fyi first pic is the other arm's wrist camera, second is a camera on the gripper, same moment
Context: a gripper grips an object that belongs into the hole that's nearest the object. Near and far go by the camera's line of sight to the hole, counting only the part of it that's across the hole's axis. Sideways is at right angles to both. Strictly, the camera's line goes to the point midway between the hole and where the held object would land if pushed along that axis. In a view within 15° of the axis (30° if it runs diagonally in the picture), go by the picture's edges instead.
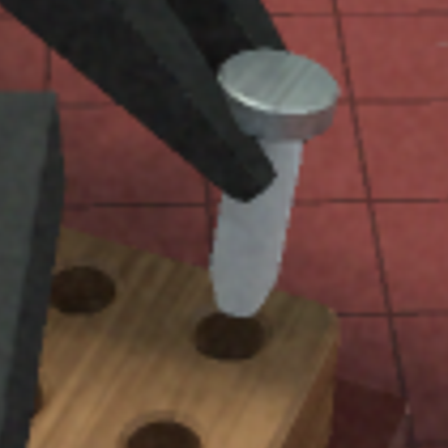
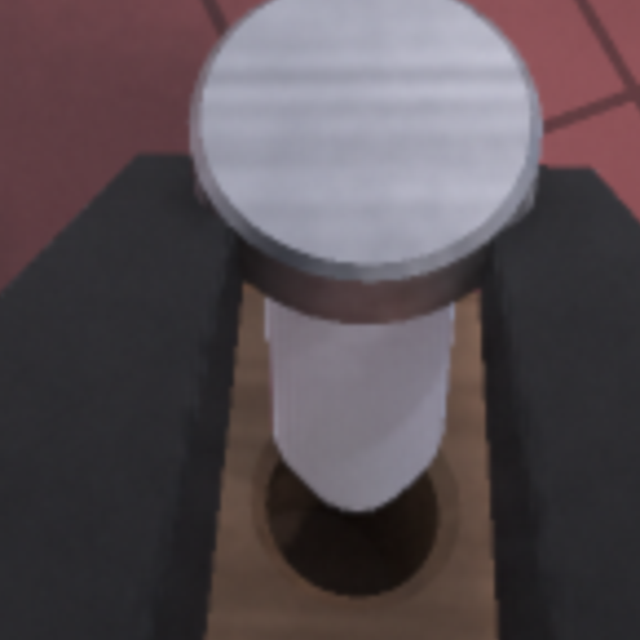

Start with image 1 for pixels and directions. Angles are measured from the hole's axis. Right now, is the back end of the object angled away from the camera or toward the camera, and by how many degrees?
Away from the camera, 8 degrees

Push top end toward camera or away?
toward

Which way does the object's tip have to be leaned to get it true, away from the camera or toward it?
Away

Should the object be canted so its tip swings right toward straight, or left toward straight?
Right

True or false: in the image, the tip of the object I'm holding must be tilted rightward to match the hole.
True

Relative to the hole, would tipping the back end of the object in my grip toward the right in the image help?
No

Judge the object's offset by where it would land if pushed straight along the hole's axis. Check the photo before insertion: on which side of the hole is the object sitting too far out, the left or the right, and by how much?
The right, 0.9 mm

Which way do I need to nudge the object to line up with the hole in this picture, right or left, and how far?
Left, 0.9 mm
